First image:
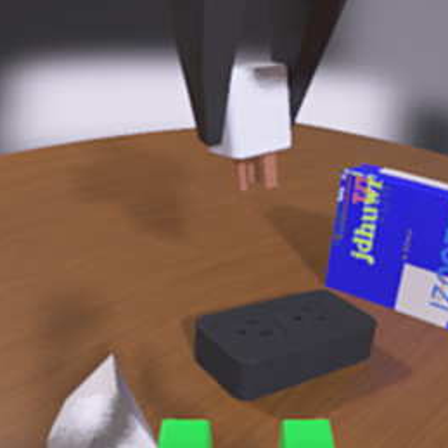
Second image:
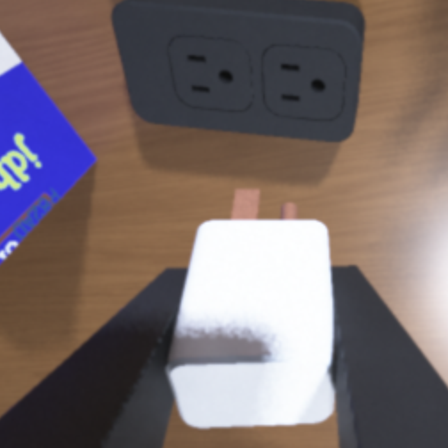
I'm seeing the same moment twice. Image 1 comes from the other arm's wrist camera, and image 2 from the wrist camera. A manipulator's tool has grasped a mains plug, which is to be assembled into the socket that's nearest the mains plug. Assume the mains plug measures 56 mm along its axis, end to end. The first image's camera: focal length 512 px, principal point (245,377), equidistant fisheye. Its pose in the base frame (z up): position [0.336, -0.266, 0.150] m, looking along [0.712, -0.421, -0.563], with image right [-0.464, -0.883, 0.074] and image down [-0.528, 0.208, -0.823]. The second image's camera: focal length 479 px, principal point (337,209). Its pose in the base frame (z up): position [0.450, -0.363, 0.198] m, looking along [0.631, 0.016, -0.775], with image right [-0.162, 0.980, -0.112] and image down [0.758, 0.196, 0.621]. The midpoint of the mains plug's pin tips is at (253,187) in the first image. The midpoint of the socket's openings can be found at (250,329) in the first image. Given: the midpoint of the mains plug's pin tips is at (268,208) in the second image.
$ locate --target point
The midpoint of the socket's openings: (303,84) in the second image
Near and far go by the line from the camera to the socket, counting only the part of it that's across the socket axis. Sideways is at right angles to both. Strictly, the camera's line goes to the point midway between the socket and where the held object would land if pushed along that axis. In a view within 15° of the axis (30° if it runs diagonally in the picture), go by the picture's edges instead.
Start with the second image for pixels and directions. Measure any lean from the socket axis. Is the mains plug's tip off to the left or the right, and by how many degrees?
The left, 10.1°
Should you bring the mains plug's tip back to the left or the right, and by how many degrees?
The right, 10.1°
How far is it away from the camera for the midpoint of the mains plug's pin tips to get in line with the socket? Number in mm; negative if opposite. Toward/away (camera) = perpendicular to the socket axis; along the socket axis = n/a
-2.9
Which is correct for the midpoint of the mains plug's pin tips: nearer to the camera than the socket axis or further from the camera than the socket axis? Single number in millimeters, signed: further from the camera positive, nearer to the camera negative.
2.9
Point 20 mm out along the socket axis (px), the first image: (253,294)
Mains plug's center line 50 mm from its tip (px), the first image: (244,79)
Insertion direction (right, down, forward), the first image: [-0.07, 0.82, 0.56]
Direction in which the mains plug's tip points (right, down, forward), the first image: [0.08, 0.77, 0.63]
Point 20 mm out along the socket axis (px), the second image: (293,107)
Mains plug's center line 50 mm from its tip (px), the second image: (257,368)
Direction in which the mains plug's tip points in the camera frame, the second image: [-0.07, -0.64, 0.76]
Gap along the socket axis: 73.1 mm
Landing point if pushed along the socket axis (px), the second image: (309,94)
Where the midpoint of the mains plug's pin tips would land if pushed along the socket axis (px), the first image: (242,327)
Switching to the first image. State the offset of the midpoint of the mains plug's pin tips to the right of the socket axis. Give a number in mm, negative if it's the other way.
-4.4
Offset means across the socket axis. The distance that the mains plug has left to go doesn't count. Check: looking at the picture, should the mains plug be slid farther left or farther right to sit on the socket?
Farther right
